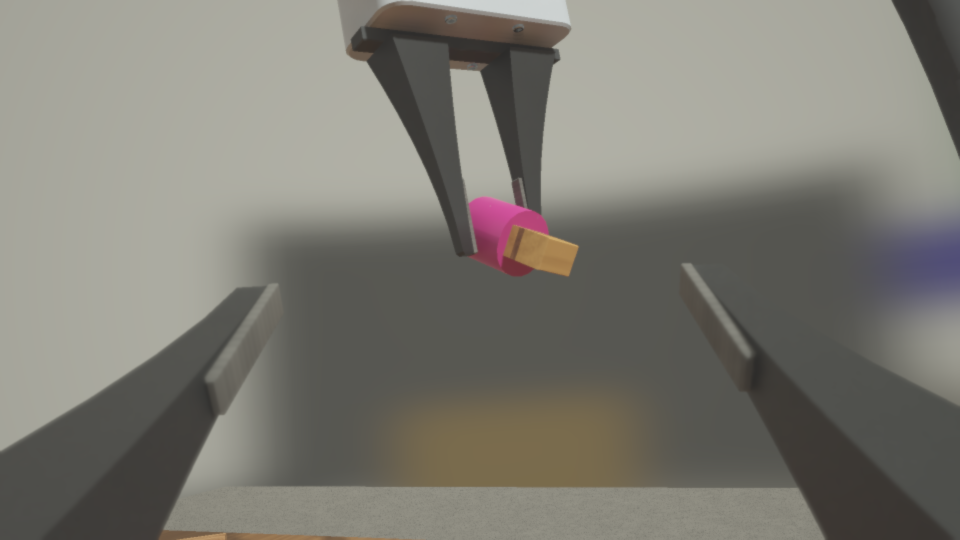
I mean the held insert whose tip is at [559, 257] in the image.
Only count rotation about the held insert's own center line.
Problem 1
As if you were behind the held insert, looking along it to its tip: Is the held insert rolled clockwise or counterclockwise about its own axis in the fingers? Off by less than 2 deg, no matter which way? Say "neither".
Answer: Counterclockwise
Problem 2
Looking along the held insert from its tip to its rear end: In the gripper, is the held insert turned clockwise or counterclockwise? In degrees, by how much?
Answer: Clockwise, 15.9 deg
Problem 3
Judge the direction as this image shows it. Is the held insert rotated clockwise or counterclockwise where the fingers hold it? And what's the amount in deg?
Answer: Clockwise, 15.9 deg
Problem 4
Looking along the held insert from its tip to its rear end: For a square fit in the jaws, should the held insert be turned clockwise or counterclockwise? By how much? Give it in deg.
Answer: Counterclockwise, 15.9 deg
